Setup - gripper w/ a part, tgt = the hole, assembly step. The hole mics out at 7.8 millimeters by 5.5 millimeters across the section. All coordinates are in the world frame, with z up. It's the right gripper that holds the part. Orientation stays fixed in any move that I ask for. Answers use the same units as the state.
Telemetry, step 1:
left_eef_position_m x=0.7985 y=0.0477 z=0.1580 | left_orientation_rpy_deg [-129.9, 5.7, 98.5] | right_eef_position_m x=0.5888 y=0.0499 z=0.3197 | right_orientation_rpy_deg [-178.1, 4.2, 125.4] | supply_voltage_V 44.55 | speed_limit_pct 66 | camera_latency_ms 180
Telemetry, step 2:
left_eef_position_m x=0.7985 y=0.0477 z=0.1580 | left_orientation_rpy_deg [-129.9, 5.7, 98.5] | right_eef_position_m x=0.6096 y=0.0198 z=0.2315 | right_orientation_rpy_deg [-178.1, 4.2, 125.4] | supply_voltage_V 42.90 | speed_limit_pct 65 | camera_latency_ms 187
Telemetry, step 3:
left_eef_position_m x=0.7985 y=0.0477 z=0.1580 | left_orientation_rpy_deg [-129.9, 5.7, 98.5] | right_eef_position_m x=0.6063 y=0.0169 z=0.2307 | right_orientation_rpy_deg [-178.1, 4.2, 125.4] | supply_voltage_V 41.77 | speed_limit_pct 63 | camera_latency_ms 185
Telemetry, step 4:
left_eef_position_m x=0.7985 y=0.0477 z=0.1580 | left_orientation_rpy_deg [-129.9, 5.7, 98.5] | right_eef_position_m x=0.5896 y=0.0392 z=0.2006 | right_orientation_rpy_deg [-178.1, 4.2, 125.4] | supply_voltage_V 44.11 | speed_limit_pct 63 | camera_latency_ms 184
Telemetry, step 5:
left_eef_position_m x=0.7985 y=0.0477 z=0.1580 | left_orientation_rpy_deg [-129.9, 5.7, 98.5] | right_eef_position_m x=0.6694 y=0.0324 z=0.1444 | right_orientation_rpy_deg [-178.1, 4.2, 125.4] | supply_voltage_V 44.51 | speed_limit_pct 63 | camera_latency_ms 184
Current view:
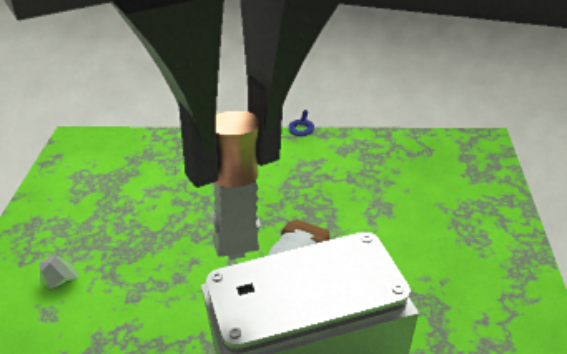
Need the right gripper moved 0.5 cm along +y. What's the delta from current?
x=0.0000 y=0.0050 z=0.0000

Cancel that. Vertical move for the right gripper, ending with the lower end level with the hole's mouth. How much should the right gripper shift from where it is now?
x=0.0000 y=0.0000 z=-0.0249

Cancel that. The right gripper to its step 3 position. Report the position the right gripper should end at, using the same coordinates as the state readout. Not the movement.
x=0.6063 y=0.0169 z=0.2307
